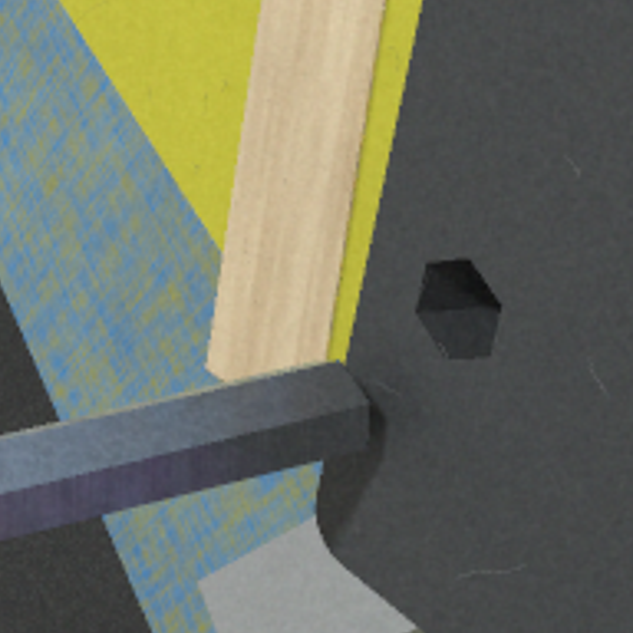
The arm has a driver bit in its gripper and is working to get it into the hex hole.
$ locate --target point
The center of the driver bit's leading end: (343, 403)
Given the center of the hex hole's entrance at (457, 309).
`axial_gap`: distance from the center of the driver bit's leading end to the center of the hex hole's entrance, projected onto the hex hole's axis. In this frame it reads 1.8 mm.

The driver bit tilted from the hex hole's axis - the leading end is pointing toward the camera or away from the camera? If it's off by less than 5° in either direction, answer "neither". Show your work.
If it were straight, the driver bit would be seen about 49° from end-on
It's seen about 57° from end-on
Its tail end leans 57 - 49 = 8° away from the camera, so its leading end points toward the camera
Answer: Toward
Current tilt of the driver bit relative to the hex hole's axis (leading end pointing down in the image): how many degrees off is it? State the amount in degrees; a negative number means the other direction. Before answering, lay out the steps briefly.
Leading end at (343, 403)
20 mm back along its center line: (100, 462)
If it were straight, that would be at (111, 424)
The difference has a component of 38.5 px down in the image
At about 14.79 px/mm, that's 38.5 / 14.79 = 2.6 mm
Its tail end leans asin(2.6 / 20) = 7° that way, so its leading end points up in the image
Answer: -7
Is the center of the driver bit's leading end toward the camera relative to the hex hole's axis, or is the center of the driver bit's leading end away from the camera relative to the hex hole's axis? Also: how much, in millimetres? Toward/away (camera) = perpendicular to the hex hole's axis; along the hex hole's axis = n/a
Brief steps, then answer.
Leading end at (343, 403), hex hole at (457, 309)
Gap along the axis ≈ 1.8 mm
Pushed straight in, it lands at (363, 401)
Its miss has a component of 112.0 px away from the camera
Scale that way ≈ 10.47 px/mm
Offset = 112.0 / 10.47 = 10.7 mm
Answer: Away, 10.7 mm
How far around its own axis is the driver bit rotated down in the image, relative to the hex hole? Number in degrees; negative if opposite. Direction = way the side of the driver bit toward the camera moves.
-1
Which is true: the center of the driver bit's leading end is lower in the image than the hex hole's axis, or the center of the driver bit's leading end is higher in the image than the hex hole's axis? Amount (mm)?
Lower, 5.8 mm
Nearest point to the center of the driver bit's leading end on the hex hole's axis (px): (436, 310)
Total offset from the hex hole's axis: 12.2 mm
